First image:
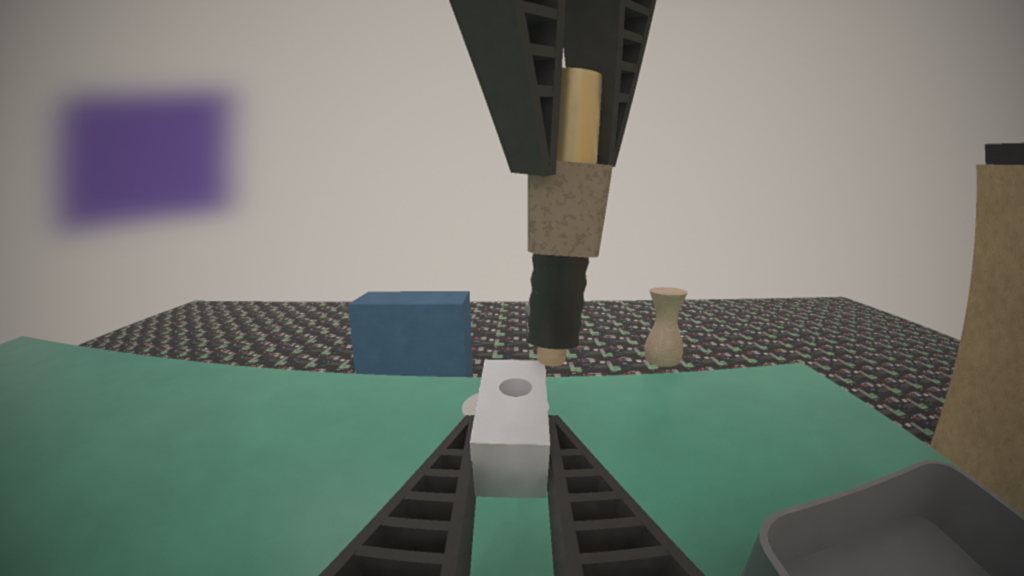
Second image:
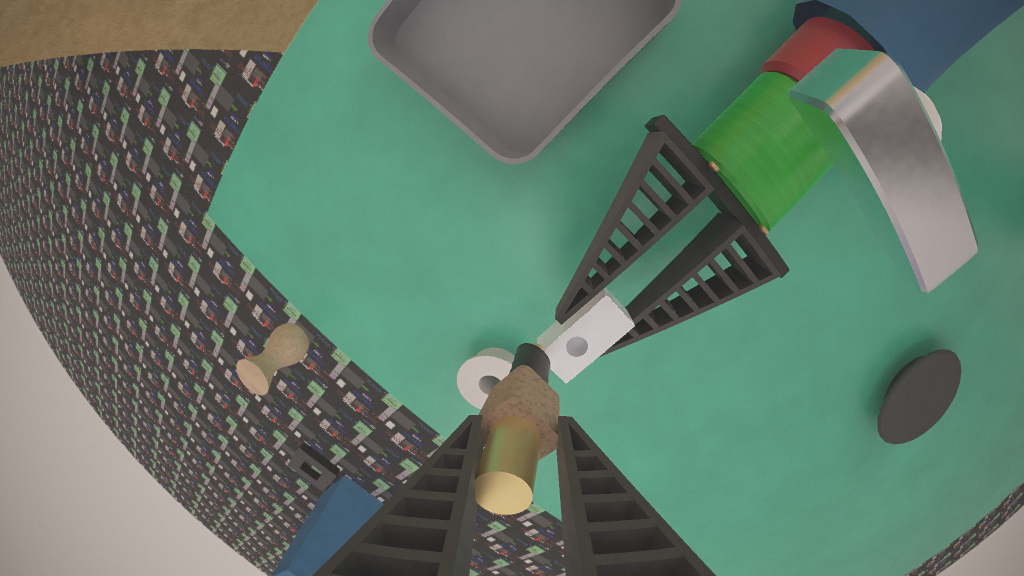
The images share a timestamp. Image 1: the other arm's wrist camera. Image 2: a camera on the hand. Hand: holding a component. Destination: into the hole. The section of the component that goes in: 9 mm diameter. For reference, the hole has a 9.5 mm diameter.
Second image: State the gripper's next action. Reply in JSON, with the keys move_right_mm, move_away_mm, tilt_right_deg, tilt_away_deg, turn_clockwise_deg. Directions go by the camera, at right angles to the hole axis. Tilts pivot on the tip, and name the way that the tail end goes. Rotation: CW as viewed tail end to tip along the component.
{"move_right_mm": 17.9, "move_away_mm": -0.9, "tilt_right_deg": 4, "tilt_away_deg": 0, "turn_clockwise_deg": 0}
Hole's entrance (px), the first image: (515, 387)
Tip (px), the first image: (551, 359)
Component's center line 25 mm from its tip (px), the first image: (558, 283)
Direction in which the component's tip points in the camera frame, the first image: [-0.05, 0.95, 0.30]
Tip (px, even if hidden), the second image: (535, 352)
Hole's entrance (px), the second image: (577, 346)
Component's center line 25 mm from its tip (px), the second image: (528, 381)
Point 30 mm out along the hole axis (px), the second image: (582, 381)
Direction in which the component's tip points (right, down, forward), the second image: [0.15, -0.29, 0.95]
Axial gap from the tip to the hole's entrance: 1 mm
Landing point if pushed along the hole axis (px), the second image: (535, 351)
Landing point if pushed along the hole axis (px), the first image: (551, 361)

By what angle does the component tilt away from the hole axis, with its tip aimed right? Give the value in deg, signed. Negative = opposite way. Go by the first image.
-3

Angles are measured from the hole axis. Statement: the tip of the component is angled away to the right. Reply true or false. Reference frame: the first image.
false
